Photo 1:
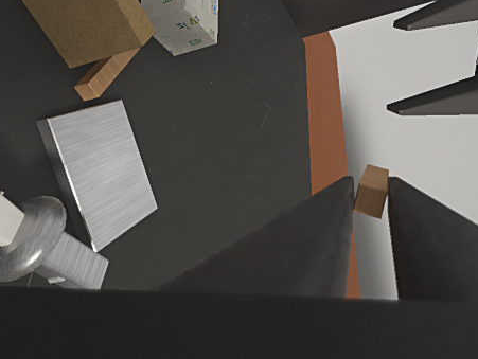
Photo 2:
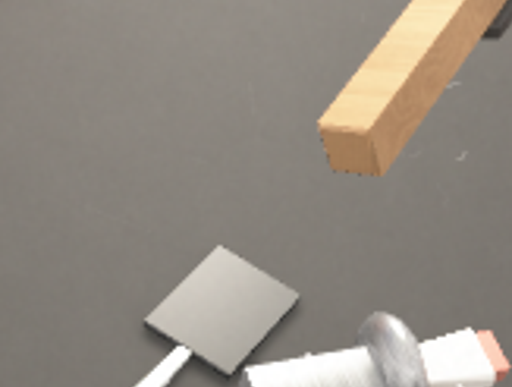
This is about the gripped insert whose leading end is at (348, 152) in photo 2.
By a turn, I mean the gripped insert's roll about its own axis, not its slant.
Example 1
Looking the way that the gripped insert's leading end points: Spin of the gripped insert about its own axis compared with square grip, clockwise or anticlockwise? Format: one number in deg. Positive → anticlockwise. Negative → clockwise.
-15
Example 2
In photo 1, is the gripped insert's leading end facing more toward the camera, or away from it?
away
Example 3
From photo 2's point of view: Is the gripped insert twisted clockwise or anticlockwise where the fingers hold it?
anticlockwise
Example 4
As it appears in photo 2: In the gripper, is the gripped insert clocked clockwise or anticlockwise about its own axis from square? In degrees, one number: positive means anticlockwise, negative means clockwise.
15
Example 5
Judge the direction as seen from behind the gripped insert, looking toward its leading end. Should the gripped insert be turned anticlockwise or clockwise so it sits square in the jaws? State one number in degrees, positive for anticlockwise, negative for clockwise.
15
